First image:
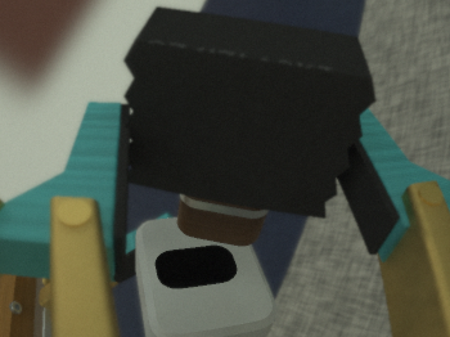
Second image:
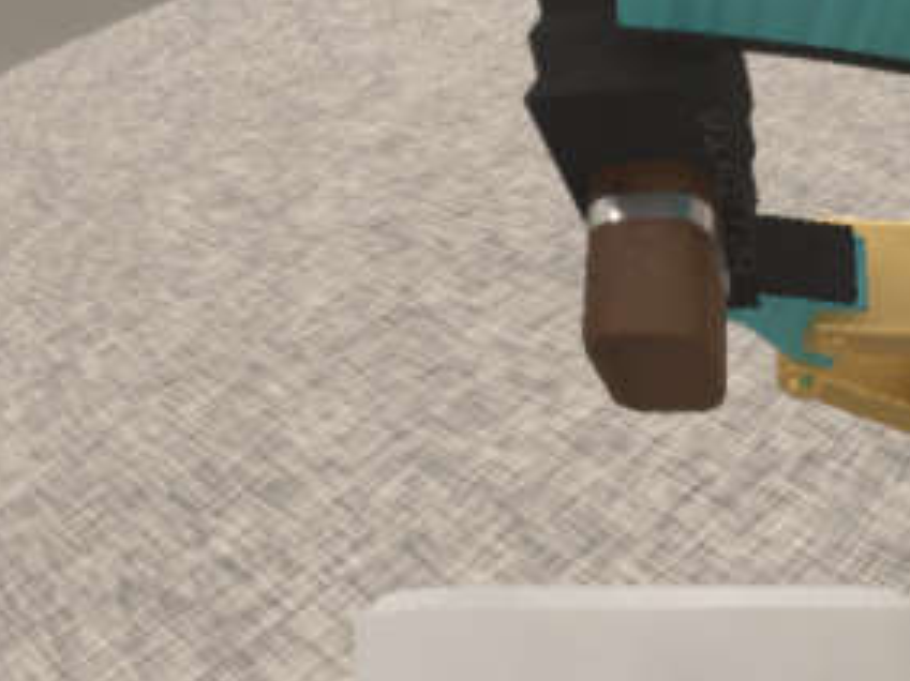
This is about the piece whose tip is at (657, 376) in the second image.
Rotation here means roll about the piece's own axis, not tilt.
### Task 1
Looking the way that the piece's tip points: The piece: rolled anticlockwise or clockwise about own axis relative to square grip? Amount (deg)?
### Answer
16.0° clockwise
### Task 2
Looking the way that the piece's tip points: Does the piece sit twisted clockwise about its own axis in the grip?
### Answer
yes
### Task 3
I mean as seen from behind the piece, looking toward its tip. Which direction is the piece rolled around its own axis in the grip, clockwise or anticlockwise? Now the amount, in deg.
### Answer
16.0° clockwise
